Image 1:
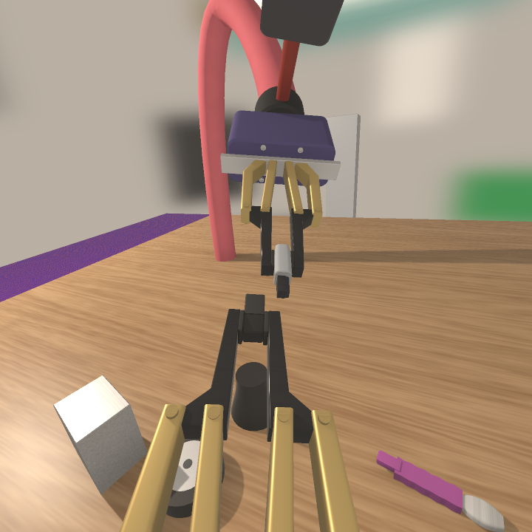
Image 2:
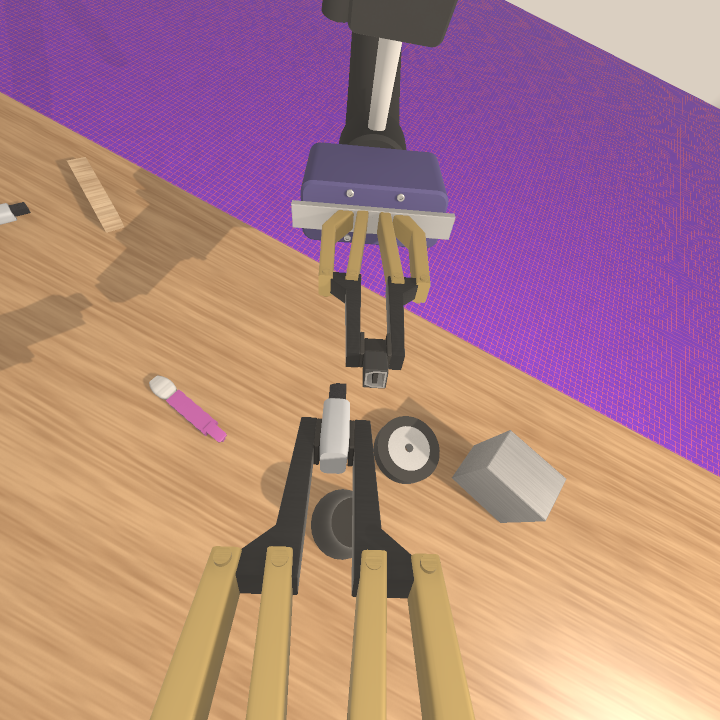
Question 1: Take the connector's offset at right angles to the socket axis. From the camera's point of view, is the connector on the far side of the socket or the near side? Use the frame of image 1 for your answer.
The far side
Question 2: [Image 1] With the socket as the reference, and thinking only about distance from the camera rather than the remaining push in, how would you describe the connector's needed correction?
Closer to the camera
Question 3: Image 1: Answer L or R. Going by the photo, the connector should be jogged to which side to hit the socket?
L
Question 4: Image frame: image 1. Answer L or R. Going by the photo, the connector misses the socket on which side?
R
